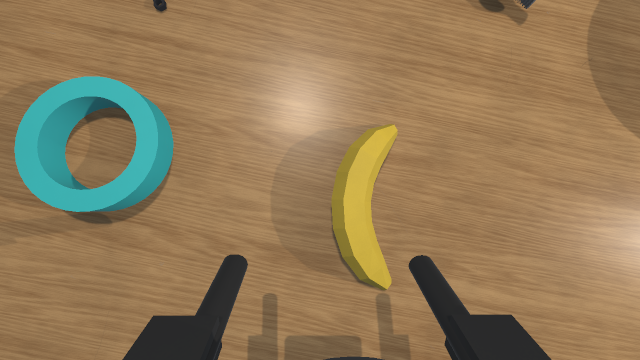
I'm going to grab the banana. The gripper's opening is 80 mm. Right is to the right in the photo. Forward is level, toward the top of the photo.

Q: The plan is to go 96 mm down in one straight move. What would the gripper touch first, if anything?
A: The banana
